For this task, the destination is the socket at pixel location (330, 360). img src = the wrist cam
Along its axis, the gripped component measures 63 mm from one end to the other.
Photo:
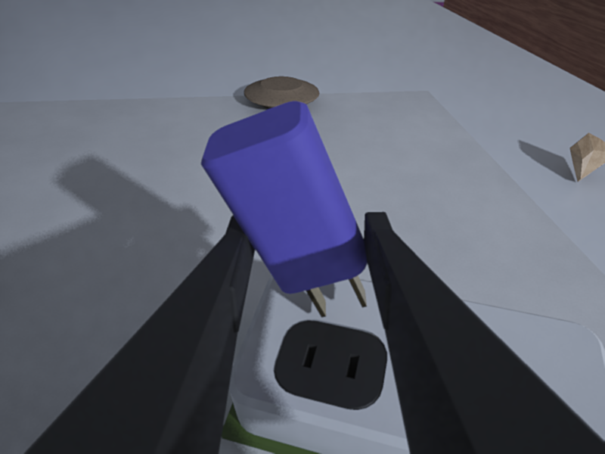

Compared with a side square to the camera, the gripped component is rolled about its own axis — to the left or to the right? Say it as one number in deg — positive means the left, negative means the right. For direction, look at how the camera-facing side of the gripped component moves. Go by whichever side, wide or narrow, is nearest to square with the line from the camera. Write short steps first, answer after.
Across its leading end, its midline runs from x=321, y=310 to x=366, y=299
Square to the camera, that would run from x=323, y=315 to x=364, y=293
So it's rolled about 18° to the left
So: 18
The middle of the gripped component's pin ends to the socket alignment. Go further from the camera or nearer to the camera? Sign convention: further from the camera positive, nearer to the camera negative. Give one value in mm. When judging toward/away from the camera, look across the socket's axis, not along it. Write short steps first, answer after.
Leading end at x=343, y=304, socket at x=330, y=360
Gap along the axis ≈ 6.2 mm
Pushed straight in, it lands at x=343, y=316
Its miss has a component of 45.4 px further from the camera
Scale that way ≈ 2.94 px/mm
Offset = 45.4 / 2.94 = 15.4 mm
So: -15.4
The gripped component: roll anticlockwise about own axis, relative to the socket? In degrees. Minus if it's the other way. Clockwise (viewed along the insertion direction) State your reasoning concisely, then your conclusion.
Across its leading end, its midline runs from x=321, y=310 to x=366, y=299
Matched to the socket, that would run from x=322, y=305 to x=366, y=304
So it's rolled about 16° anticlockwise
So: 16
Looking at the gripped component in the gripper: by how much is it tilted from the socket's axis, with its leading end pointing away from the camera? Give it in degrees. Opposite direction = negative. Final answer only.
-3
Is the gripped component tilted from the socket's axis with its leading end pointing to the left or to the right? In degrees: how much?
21° right
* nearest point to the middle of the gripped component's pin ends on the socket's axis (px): x=331, y=350
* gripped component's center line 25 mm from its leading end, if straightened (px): x=347, y=249
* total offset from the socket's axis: 15.7 mm
